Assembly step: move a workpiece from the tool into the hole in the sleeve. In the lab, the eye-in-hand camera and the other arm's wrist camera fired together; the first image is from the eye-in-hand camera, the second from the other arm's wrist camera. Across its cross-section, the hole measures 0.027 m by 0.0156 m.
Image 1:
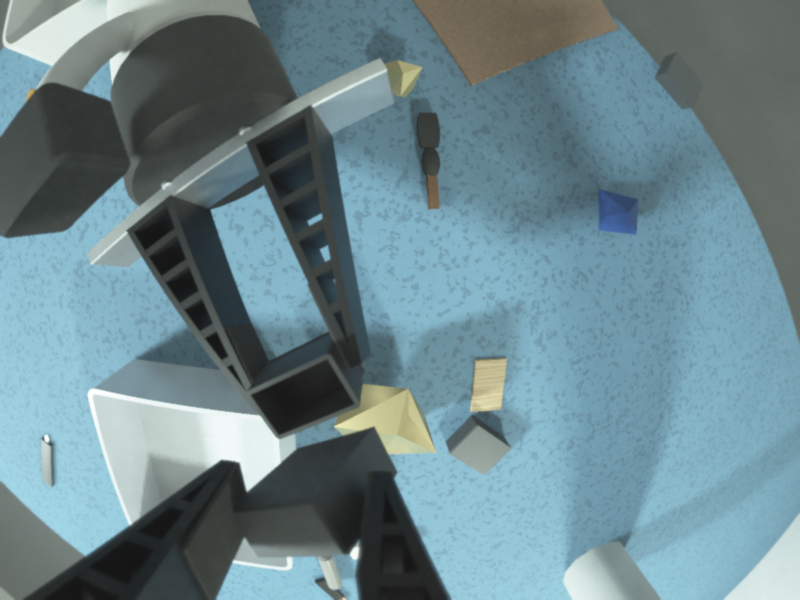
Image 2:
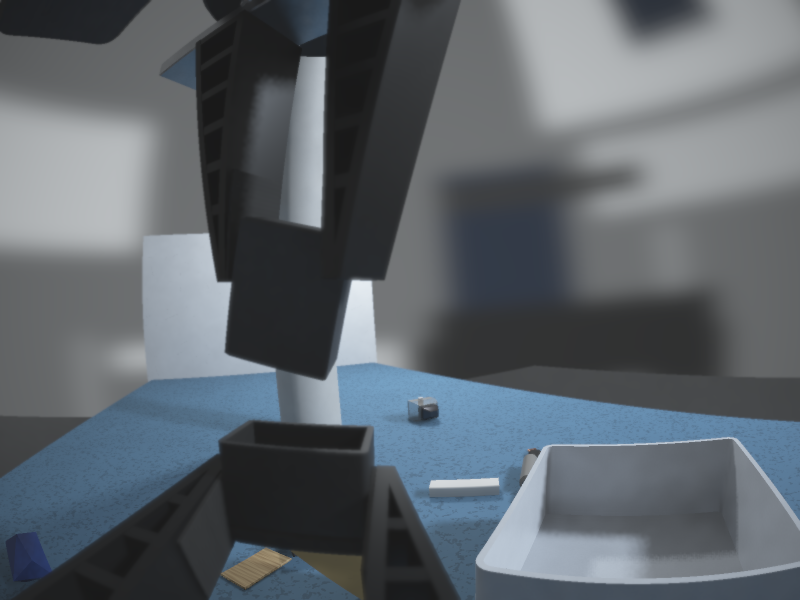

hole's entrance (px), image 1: (301, 400)
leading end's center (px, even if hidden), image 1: (346, 458)
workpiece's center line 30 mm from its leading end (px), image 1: (287, 526)
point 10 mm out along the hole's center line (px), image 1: (293, 418)
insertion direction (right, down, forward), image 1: [-0.03, -0.25, 0.97]
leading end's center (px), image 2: (282, 359)
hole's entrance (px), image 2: (299, 435)
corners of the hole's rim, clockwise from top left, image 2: (225, 440), (253, 421), (367, 427), (360, 450)
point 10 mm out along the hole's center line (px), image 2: (297, 388)
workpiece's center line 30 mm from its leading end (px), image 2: (301, 237)
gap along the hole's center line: 14.1 mm
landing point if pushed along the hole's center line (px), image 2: (283, 415)
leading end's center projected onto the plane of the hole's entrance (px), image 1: (350, 429)
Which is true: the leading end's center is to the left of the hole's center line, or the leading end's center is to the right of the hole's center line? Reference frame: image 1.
right
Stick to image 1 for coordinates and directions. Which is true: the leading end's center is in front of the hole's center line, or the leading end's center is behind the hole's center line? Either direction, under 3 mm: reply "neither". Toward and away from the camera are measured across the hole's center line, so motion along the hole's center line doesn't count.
behind
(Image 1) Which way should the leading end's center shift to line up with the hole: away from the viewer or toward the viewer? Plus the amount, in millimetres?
toward, 5.1 mm
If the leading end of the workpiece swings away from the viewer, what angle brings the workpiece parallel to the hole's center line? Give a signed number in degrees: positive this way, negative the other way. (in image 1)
-1
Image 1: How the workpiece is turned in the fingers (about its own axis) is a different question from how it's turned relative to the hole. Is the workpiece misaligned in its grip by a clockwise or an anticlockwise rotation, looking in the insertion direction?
Anticlockwise
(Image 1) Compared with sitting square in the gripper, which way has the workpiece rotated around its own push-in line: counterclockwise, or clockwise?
It has rotated counterclockwise, by 25 degrees.
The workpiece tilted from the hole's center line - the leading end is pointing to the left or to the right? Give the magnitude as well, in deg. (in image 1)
right, 19°
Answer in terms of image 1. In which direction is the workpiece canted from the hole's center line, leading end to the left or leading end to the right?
right
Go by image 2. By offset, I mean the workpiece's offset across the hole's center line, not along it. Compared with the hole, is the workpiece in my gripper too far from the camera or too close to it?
It's too far from the camera.
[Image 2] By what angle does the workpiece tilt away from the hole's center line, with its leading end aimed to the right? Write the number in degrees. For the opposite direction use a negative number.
-8
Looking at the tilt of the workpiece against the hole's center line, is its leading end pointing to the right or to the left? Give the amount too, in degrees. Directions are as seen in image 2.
left, 8°
